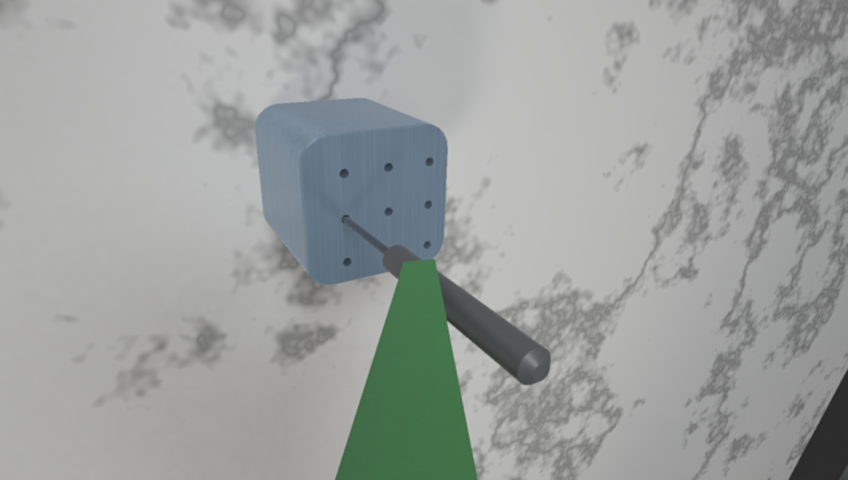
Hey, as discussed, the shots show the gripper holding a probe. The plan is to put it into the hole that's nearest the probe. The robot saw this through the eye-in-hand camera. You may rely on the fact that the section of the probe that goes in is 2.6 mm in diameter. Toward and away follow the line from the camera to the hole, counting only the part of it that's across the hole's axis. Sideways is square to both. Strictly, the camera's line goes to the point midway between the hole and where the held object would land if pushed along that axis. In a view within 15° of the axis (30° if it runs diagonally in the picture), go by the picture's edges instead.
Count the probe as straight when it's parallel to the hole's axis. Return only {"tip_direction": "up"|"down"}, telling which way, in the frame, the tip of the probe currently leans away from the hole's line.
{"tip_direction": "down"}
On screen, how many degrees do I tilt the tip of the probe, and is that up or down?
2°, up
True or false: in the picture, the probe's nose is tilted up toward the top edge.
False
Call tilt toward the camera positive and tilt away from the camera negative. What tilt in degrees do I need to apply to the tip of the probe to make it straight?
+2°
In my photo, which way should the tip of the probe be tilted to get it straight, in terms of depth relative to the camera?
Toward the camera
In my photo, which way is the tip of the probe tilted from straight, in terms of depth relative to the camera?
Away from the camera
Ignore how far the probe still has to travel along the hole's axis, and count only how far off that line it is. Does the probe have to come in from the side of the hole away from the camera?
No
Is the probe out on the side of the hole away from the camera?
No
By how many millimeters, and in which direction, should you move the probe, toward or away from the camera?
1.3 mm away from the camera
